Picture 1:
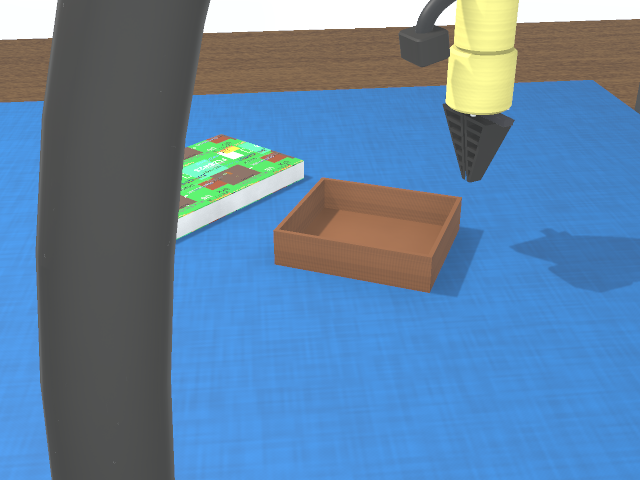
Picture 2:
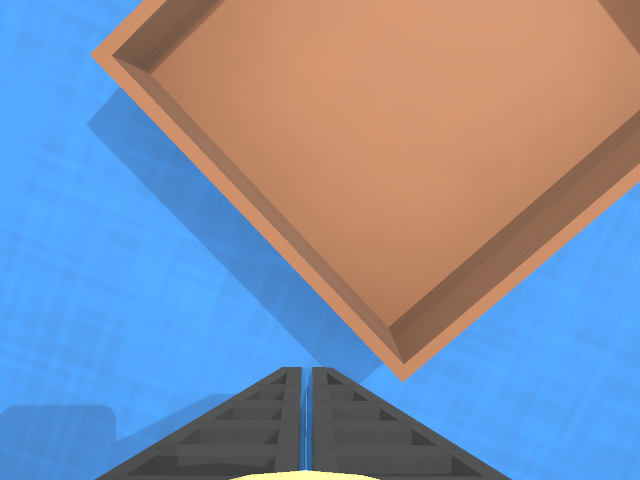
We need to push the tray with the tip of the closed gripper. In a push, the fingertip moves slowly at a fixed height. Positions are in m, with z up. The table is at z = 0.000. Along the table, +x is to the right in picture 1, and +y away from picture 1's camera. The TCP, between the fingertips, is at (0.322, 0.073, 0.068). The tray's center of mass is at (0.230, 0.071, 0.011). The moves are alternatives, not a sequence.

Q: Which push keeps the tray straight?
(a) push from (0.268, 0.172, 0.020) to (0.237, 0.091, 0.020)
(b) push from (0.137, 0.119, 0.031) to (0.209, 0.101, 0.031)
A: (a)

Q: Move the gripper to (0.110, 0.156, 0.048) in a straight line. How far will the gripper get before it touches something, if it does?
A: All the way

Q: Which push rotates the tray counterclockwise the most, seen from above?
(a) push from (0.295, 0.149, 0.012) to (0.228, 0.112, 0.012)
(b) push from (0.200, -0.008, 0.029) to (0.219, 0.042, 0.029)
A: (a)

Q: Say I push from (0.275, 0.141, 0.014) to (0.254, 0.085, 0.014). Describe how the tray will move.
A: It slides, and turns clockwise by about 15° (seen from above).

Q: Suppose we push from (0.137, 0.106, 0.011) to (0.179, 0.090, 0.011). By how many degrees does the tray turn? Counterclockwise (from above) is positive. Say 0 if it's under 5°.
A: 0

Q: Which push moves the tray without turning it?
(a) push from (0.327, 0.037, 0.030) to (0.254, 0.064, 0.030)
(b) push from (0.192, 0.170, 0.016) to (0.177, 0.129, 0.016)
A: (a)

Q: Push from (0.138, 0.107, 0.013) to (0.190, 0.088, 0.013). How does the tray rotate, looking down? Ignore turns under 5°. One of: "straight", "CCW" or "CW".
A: straight

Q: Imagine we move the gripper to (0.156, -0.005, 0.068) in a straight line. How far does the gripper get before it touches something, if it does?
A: All the way

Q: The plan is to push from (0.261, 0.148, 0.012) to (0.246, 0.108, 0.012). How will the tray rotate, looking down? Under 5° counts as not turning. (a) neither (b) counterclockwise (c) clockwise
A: a

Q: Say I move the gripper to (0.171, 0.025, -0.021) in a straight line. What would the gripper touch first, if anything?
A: The tray

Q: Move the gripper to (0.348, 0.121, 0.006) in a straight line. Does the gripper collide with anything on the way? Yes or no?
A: No
